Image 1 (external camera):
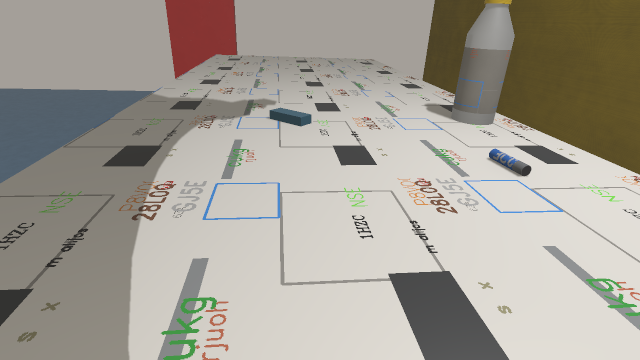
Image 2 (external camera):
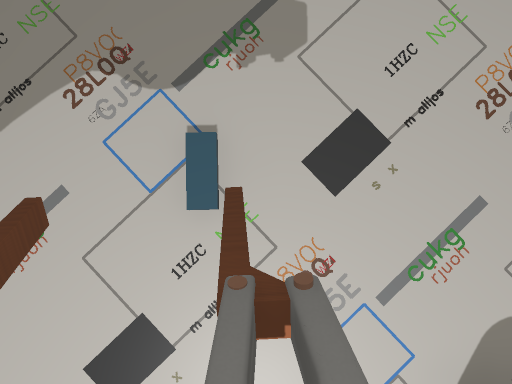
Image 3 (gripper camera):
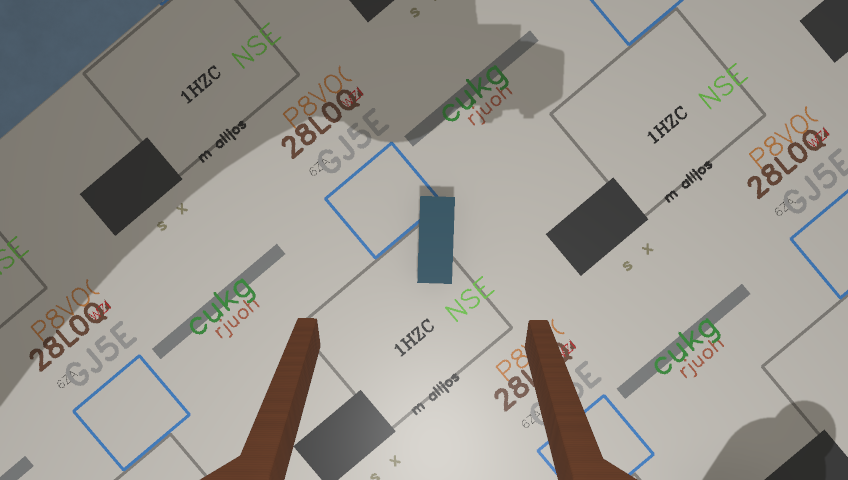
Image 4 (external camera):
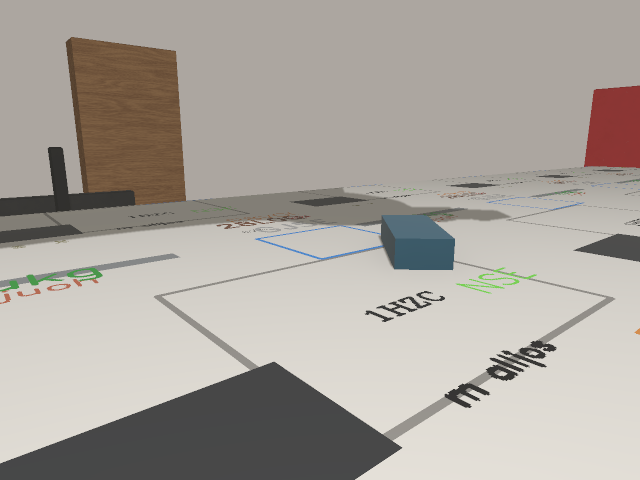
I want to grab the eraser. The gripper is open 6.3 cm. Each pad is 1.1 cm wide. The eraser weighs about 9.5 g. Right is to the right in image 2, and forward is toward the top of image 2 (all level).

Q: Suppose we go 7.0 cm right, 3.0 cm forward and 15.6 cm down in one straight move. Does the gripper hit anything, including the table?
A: Yes
